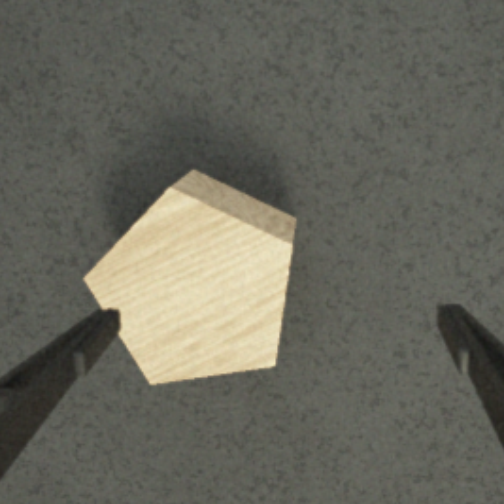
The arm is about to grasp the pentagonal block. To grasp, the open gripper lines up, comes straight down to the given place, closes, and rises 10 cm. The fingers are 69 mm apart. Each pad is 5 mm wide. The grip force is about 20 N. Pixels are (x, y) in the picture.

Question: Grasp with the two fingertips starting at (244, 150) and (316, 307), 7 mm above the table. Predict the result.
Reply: It slips out as the fingers close.
